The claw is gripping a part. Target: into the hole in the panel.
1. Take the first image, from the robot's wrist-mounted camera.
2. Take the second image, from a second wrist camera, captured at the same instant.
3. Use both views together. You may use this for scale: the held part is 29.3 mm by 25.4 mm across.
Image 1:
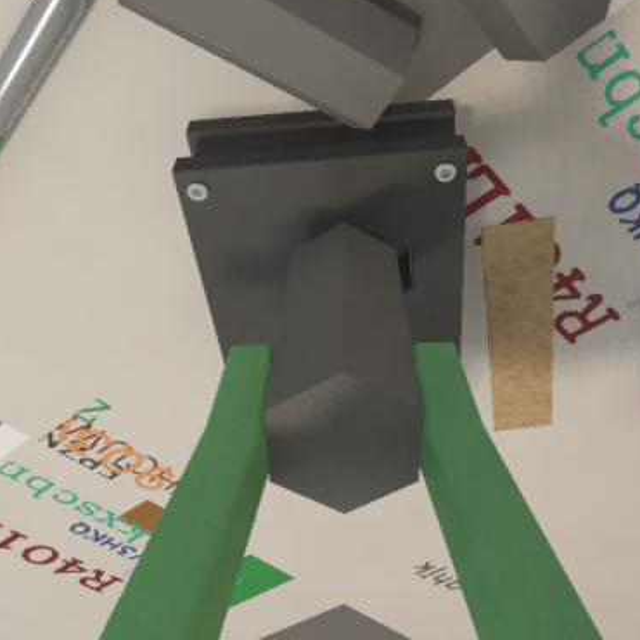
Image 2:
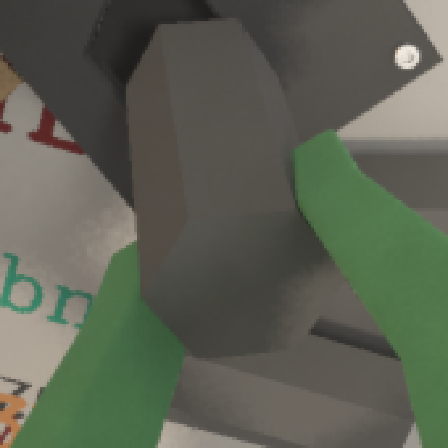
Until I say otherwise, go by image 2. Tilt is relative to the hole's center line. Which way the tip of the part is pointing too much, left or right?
It points too much to the left.
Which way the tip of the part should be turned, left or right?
It should be turned to the right.
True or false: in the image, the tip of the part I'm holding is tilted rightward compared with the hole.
False
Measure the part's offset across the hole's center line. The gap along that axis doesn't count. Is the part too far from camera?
Yes
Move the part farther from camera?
No
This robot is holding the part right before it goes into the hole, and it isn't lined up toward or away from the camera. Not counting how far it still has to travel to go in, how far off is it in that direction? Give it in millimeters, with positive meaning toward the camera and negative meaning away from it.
-1.4 mm
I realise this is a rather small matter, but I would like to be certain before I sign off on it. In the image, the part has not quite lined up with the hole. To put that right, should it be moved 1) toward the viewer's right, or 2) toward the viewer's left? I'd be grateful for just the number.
2
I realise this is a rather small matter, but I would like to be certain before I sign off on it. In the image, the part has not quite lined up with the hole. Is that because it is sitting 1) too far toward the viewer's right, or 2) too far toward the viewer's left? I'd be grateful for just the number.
1
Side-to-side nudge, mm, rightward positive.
-9.7 mm
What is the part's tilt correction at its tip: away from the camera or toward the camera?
The tip needs 9° away from the camera.
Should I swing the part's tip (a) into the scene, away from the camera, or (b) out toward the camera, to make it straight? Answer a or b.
a
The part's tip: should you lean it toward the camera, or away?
away
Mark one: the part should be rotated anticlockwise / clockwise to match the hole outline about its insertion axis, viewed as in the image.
anticlockwise
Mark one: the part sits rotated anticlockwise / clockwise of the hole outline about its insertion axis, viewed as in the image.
clockwise
